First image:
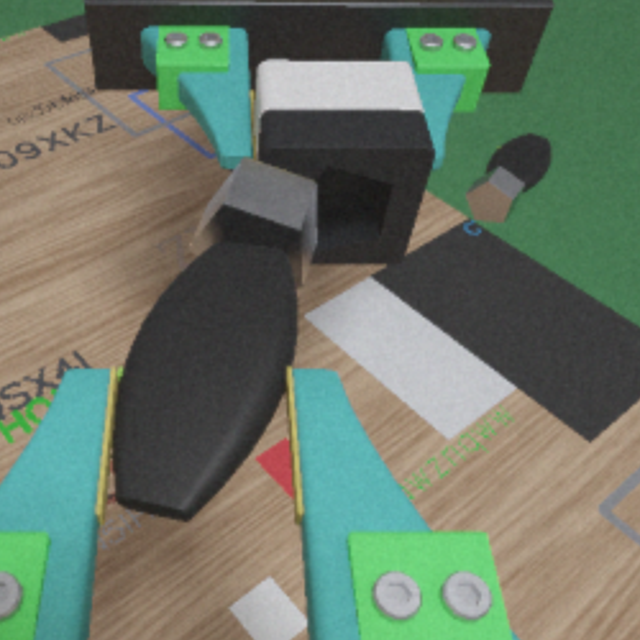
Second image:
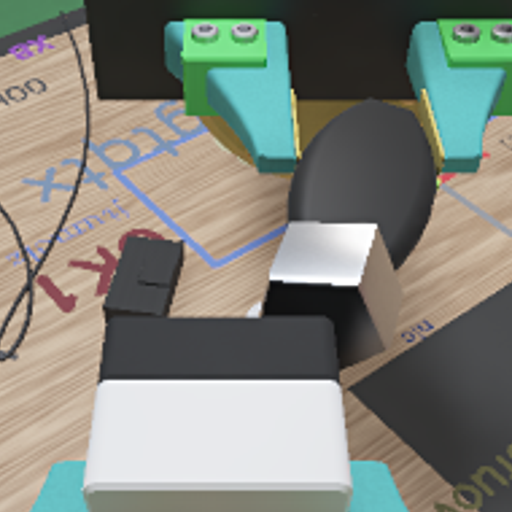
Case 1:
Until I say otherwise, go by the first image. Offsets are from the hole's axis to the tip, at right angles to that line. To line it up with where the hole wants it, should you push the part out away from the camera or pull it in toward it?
Push out

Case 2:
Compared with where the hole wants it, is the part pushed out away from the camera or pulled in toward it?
Pulled in

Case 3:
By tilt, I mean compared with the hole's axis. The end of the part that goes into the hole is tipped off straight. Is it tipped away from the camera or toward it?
away

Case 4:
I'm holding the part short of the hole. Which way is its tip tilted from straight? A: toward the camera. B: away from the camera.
B

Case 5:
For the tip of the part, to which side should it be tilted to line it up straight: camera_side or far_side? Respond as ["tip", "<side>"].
["tip", "camera_side"]

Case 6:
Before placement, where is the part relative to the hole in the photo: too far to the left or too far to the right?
It's too far to the left.

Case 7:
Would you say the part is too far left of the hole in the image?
Yes

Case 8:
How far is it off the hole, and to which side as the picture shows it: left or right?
13.4 mm to the left

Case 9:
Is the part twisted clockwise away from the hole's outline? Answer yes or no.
No

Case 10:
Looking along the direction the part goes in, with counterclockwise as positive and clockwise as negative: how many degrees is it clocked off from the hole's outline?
7.9°

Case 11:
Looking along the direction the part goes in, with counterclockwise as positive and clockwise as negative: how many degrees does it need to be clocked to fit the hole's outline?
-7.9°

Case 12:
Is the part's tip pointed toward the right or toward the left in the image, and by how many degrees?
Toward the right, 16.3°

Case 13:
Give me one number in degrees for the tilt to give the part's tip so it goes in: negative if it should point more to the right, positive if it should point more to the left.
+16.3°

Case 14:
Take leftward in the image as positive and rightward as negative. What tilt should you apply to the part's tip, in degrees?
16.3°
